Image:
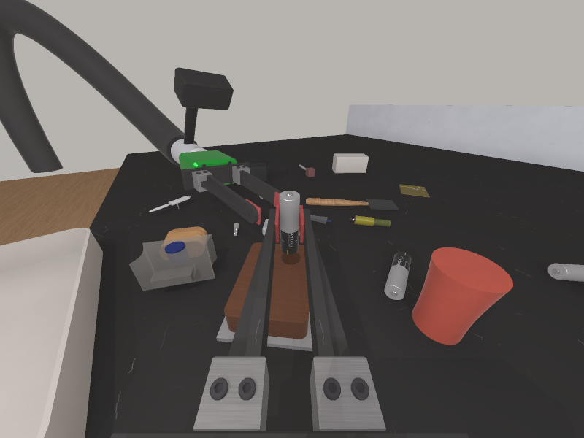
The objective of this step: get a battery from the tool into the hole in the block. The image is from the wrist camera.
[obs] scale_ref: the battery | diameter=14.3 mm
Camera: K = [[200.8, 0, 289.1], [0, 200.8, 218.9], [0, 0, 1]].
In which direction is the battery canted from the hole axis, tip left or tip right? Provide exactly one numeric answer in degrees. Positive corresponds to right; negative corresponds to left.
0
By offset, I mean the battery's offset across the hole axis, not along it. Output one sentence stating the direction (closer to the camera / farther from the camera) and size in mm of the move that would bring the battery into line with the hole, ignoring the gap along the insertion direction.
Move it 3 mm farther from the camera.
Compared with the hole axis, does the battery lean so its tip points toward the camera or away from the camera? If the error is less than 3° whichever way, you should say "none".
away
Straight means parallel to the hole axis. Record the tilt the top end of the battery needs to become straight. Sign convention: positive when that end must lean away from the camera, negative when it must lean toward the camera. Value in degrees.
5°
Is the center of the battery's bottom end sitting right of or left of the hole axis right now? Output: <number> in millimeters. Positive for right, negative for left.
-1
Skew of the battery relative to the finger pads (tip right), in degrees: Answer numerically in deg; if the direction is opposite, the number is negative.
0
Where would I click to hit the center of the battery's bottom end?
(289, 248)
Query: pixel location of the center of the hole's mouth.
(290, 257)
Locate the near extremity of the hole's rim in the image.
(290, 264)
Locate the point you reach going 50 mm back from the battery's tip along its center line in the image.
(289, 194)
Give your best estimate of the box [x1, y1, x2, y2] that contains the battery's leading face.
[280, 242, 298, 254]
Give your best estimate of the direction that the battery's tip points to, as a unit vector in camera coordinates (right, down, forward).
[0.00, 0.82, 0.58]
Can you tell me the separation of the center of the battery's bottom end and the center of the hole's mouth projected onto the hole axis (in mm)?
12 mm
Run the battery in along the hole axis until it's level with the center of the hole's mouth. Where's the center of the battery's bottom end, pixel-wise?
(289, 259)
